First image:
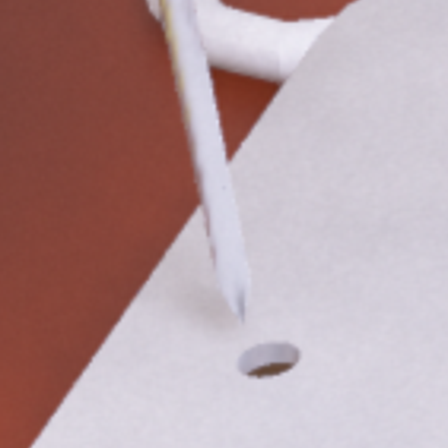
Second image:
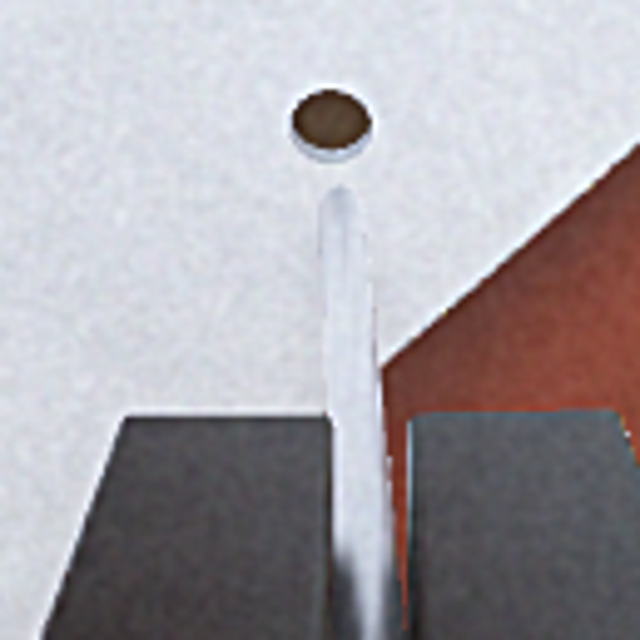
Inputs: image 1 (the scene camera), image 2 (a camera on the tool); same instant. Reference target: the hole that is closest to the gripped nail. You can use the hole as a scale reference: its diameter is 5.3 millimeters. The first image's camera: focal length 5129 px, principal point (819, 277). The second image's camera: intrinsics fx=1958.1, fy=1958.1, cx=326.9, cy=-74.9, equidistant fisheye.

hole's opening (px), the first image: (268, 359)
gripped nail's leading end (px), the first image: (242, 321)
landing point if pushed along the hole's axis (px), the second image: (340, 168)
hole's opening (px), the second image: (330, 127)
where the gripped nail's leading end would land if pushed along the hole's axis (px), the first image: (247, 346)
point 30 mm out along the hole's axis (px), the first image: (202, 40)
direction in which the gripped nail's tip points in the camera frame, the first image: [0.08, 0.77, 0.63]
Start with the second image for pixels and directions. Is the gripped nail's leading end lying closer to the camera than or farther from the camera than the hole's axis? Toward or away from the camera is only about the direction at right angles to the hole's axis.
farther
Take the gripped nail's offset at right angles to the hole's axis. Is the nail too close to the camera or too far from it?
Too far
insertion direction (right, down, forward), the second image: [0.02, -0.33, 0.94]
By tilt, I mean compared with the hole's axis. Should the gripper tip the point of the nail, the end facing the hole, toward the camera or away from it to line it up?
Toward the camera
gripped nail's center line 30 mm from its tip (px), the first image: (181, 25)
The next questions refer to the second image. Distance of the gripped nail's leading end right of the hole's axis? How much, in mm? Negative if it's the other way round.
1
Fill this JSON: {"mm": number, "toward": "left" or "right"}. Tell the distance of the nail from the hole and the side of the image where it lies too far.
{"mm": 1, "toward": "right"}
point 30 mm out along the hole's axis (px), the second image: (322, 381)
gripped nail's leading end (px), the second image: (339, 186)
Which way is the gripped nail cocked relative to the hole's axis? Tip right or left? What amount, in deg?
left, 1.7°
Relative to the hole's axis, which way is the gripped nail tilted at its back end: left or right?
right
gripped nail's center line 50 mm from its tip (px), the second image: (369, 613)
